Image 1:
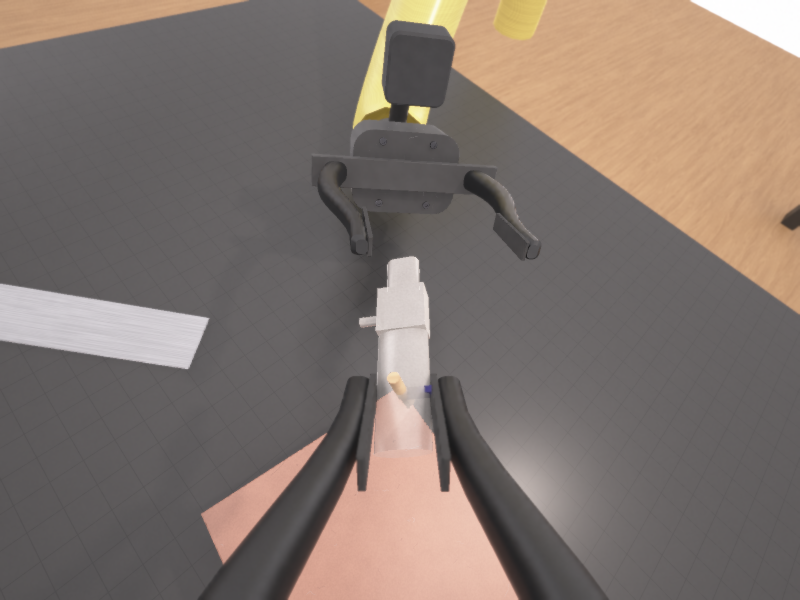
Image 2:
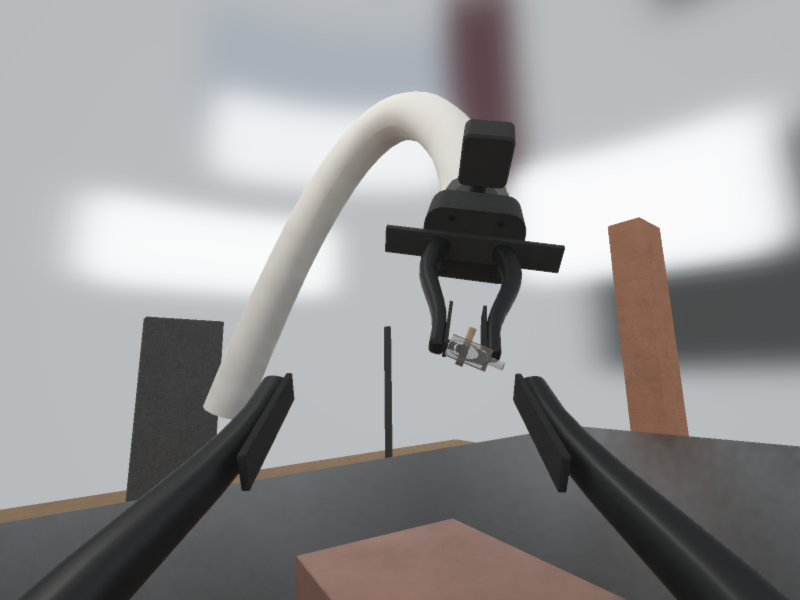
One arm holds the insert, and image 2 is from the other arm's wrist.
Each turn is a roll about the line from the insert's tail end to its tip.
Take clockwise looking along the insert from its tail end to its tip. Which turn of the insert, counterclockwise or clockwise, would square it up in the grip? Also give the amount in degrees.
14° clockwise
